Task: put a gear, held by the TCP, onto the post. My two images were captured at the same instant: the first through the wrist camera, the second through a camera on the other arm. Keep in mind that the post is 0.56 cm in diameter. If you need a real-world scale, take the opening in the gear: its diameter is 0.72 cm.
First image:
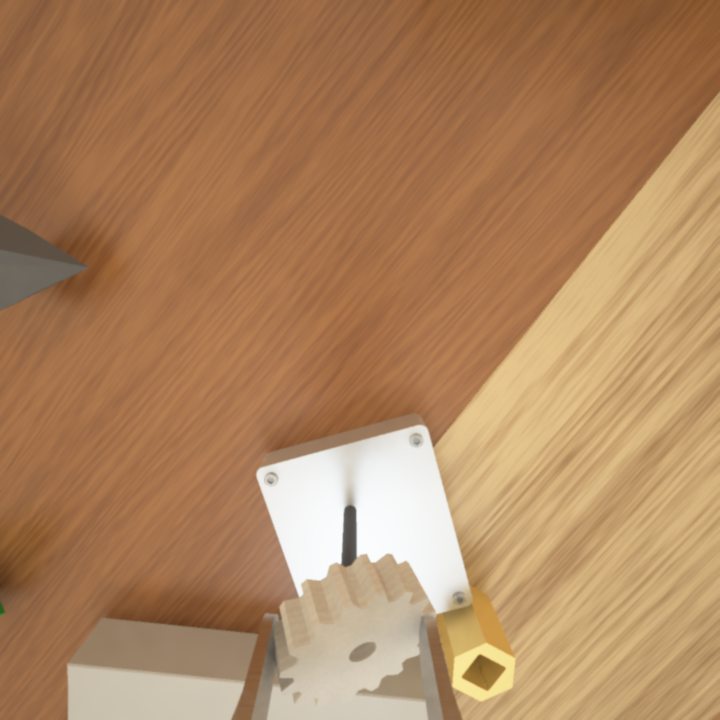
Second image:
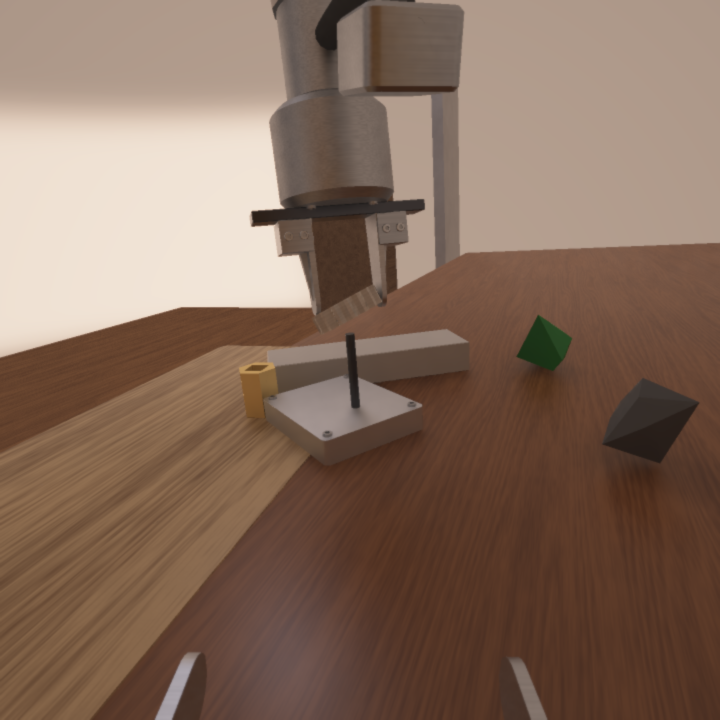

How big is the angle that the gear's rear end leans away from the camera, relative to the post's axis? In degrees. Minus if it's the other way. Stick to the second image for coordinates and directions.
+9.8
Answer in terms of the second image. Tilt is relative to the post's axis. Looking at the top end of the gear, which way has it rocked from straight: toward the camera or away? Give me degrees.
Away from the camera, 9.8°
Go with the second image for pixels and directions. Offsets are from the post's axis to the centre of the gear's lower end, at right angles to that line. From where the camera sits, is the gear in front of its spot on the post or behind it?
in front
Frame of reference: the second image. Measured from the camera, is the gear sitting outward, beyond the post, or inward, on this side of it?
Inward
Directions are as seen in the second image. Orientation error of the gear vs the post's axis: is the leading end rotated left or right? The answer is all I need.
right
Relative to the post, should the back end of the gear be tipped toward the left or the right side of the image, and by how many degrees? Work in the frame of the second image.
Toward the right side, 24.1 degrees
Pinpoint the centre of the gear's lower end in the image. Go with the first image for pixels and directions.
[347, 609]
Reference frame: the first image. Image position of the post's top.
[348, 599]
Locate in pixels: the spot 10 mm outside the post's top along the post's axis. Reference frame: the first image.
[348, 627]
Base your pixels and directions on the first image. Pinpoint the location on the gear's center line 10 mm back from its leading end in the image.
[361, 647]
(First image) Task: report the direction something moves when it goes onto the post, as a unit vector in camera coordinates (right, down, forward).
[0.00, -0.19, 0.98]
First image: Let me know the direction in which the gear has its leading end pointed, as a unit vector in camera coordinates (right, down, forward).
[-0.35, -0.42, 0.84]
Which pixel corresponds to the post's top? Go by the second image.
[349, 333]
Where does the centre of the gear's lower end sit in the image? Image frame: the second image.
[351, 317]
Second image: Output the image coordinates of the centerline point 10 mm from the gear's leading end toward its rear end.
[343, 302]
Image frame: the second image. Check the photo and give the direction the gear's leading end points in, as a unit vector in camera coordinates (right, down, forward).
[0.48, 0.87, 0.12]
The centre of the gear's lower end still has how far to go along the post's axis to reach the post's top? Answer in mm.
10.6 mm
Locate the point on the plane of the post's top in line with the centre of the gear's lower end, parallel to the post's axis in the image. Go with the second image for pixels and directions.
[353, 335]
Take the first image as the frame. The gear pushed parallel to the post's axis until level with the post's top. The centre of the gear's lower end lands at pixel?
[348, 580]
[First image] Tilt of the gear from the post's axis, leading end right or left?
left
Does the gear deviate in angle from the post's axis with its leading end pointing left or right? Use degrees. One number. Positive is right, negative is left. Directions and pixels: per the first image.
-20.8
